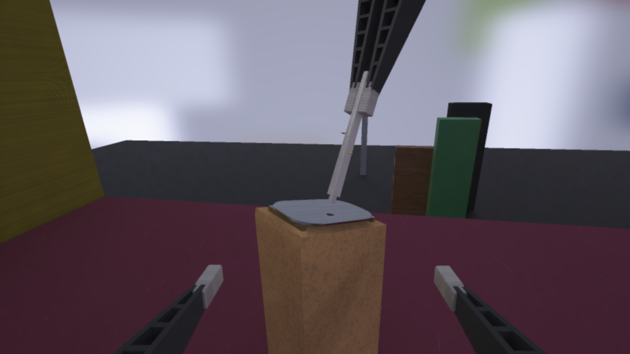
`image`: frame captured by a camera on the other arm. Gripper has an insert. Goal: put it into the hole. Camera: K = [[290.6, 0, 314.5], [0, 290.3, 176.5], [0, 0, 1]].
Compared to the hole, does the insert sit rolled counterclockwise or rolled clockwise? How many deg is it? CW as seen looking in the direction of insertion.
Can't tell exactly from this view: probably between 57 degrees clockwise and 6 degrees counterclockwise. I'd look again from closer, or from another side.

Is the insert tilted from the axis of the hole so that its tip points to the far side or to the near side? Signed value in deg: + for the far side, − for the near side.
-10

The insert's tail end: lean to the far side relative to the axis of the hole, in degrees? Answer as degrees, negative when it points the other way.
10

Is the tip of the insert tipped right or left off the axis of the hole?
left

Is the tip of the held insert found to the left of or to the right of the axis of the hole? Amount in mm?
0.8 mm left

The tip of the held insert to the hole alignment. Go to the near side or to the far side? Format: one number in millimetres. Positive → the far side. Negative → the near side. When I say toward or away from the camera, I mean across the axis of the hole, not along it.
2.0

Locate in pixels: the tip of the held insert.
[331, 203]

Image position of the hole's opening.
[330, 214]

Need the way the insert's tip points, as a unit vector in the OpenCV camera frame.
[-0.28, 0.96, -0.01]

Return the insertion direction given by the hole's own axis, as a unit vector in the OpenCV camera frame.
[-0.18, 0.97, 0.17]

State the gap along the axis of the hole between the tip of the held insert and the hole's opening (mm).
7.4

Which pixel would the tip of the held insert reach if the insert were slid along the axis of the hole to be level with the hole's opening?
[328, 215]

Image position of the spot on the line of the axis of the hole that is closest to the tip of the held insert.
[332, 202]

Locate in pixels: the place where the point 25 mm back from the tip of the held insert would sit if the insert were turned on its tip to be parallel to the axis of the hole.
[339, 161]
